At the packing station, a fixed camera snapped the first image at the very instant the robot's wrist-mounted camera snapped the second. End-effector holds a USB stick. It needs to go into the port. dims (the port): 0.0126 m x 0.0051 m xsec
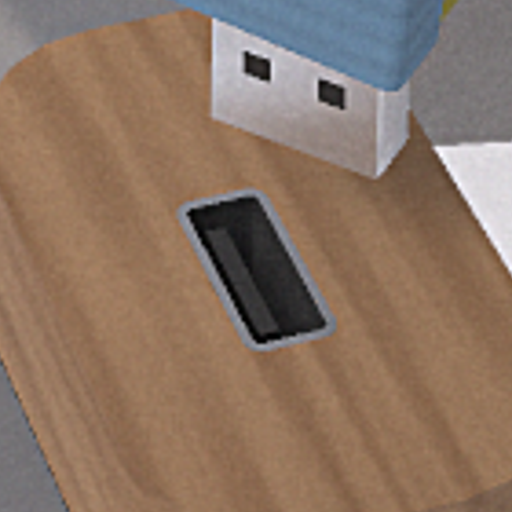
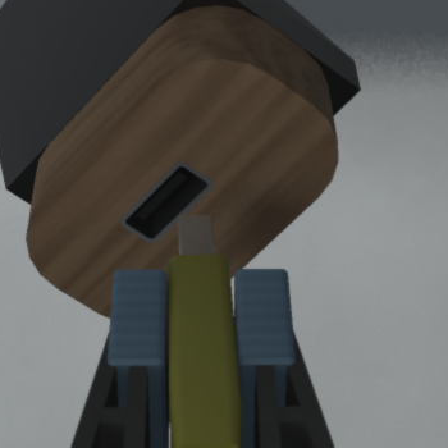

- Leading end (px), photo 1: (307, 130)
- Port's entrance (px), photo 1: (255, 268)
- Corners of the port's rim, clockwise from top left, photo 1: (184, 210), (255, 194), (329, 328), (255, 346)
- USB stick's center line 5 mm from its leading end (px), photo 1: (310, 69)
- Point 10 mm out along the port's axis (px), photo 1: (266, 154)
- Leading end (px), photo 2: (195, 252)
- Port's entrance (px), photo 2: (166, 203)
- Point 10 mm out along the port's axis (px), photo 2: (165, 250)
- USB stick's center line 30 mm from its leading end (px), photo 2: (203, 413)
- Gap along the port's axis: 9.3 mm
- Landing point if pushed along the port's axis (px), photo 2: (195, 208)
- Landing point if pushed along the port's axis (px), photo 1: (296, 236)

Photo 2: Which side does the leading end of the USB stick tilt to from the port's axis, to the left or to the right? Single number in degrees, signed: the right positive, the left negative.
-1

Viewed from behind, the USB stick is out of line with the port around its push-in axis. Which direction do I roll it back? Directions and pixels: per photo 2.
Clockwise

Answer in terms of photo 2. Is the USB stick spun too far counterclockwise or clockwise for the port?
Counterclockwise

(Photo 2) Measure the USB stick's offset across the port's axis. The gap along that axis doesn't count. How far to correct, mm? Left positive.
4.0 mm

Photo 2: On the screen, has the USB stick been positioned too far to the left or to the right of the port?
It has been positioned too far to the right.

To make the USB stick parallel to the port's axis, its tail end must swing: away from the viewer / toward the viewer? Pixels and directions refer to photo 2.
Away

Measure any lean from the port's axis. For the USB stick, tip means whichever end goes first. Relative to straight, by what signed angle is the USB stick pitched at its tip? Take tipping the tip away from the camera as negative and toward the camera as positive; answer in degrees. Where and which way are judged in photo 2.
-3°

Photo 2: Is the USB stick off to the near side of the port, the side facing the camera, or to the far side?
far

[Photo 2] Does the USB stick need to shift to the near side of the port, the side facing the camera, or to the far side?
near

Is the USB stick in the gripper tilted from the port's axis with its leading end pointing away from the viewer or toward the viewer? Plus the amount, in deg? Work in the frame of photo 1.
Toward, 2 deg

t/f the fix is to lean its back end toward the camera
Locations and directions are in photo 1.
true
